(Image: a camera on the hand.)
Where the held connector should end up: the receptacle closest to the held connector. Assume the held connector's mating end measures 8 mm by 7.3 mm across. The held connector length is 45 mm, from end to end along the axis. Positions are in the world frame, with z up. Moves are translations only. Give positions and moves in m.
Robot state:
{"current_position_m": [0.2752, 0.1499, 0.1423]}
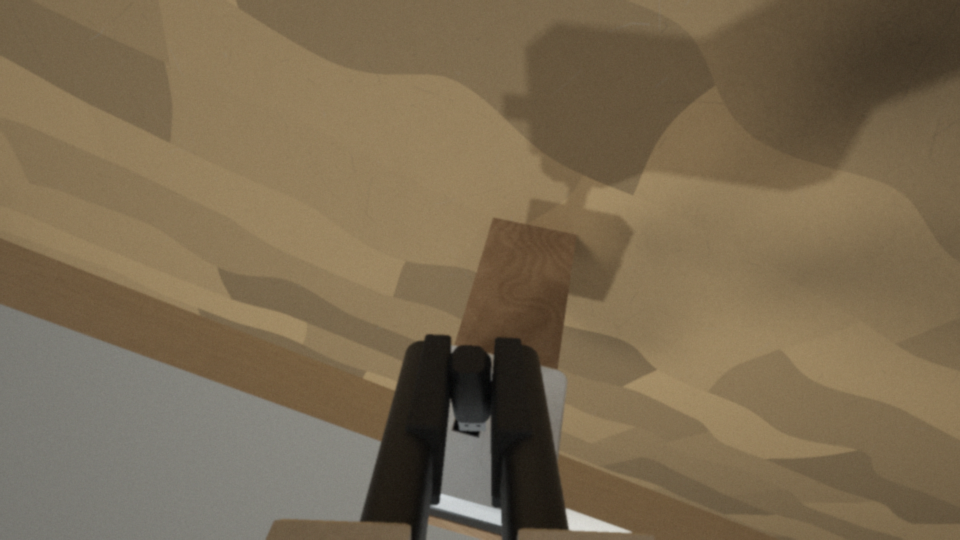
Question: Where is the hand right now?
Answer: [0.2752, 0.1499, 0.1423]
